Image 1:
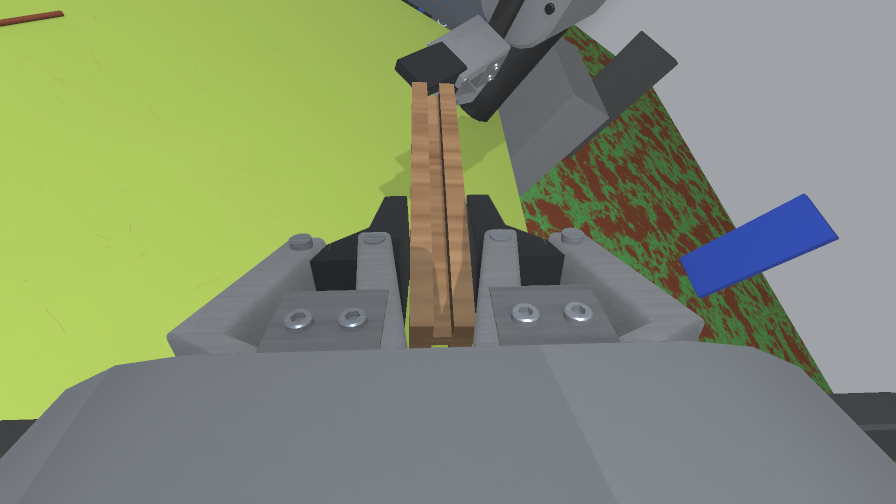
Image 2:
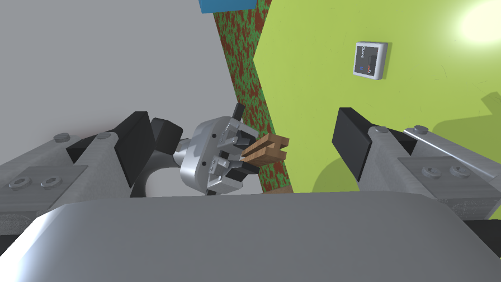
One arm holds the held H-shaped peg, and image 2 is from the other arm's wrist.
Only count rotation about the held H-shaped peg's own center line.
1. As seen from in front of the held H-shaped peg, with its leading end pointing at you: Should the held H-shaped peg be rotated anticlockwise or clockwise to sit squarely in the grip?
clockwise
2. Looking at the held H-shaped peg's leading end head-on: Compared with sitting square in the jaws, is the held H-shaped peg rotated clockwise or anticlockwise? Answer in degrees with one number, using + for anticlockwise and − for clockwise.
4
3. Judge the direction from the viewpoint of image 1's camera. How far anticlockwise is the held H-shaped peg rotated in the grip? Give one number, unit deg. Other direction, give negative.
-4
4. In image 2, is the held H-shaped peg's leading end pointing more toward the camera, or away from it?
toward
